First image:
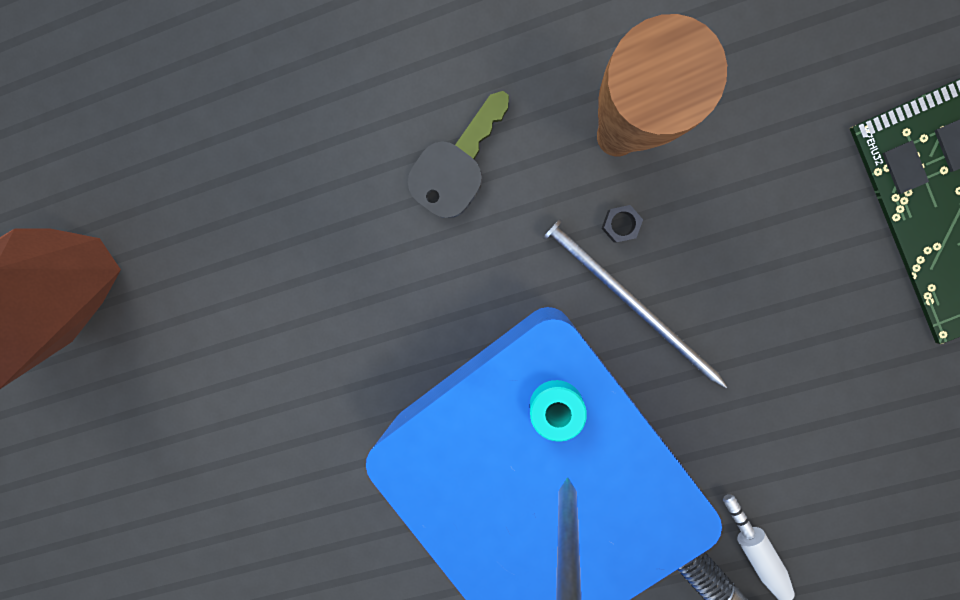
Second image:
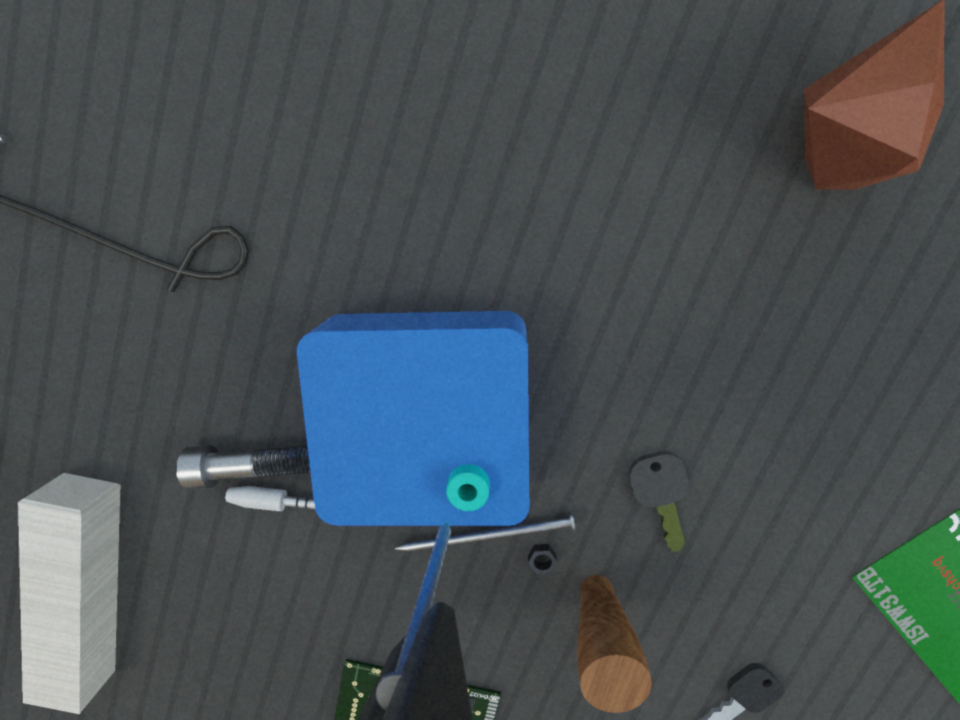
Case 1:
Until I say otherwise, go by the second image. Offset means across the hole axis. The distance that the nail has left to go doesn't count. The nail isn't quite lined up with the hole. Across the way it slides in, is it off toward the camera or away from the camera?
toward
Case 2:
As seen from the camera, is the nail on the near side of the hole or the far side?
near
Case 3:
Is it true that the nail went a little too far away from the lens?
No
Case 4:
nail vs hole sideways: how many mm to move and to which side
4.4 mm, right
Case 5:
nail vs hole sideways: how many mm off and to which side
4.4 mm, left
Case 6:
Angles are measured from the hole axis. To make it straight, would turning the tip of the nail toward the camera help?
Yes
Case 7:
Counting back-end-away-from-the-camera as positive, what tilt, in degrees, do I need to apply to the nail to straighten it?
6 degrees
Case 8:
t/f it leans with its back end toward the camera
true
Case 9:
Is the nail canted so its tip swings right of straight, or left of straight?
Right
